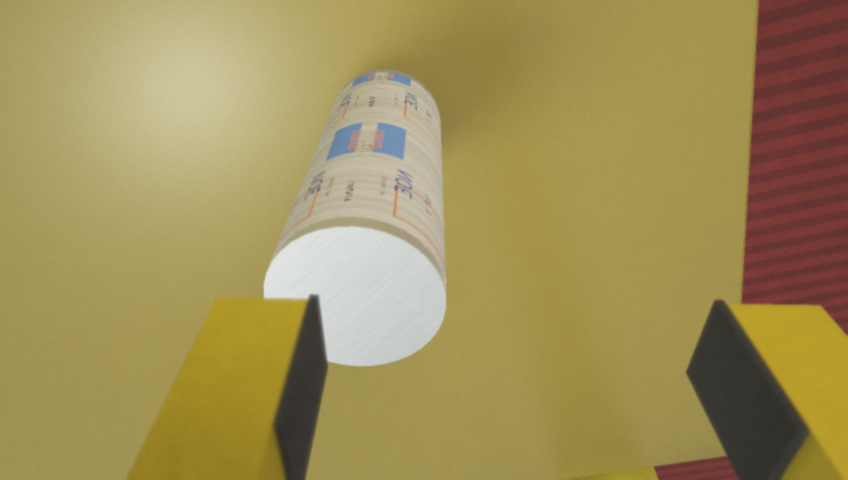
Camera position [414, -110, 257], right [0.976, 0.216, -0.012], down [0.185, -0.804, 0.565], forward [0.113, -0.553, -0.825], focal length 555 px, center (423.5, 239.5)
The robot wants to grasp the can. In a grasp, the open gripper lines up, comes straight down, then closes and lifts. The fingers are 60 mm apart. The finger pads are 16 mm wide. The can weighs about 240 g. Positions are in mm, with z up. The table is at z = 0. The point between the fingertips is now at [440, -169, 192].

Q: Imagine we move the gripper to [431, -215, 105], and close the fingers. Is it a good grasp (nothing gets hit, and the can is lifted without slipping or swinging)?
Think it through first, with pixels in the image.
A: Open fingertips: [321, 243] and [500, 245]
Their height above the table: 105 mm
Way in: a finger hits the can at [301, 278].
Answer: No
